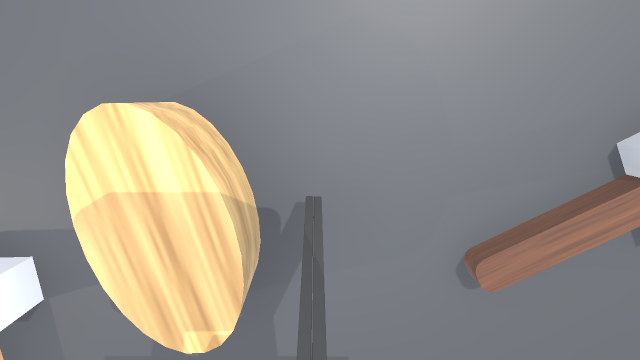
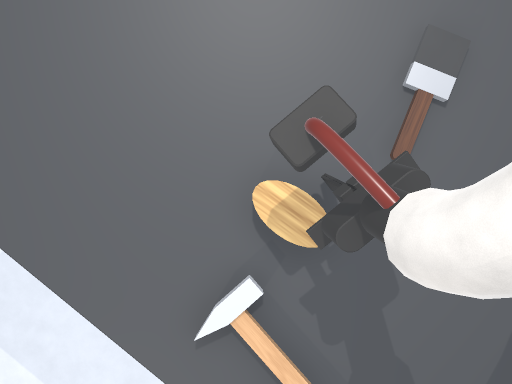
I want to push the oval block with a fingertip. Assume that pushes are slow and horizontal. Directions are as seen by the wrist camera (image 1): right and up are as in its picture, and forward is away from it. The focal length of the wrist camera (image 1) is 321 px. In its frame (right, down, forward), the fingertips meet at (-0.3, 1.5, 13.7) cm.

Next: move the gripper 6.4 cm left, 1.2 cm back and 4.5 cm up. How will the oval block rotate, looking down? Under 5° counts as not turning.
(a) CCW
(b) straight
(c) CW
a

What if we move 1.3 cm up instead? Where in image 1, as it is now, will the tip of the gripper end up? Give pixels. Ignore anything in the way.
(312, 184)
